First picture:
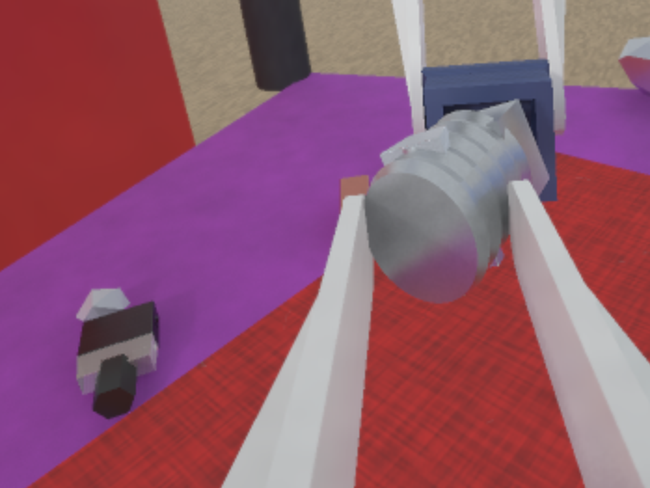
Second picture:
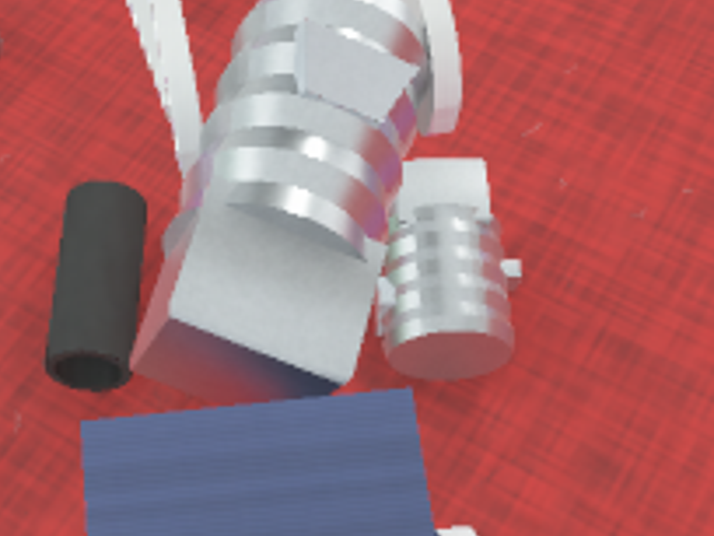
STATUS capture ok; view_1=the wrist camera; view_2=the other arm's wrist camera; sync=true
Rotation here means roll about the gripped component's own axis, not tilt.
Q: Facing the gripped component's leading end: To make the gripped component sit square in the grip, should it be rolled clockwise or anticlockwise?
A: anticlockwise

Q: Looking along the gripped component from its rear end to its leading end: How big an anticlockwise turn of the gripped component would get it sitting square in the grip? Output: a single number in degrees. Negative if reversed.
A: -19.4

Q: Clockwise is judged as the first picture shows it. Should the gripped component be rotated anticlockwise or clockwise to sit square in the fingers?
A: clockwise

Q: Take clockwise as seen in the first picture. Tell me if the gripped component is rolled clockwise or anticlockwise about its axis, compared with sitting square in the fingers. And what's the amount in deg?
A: anticlockwise, 19.4°
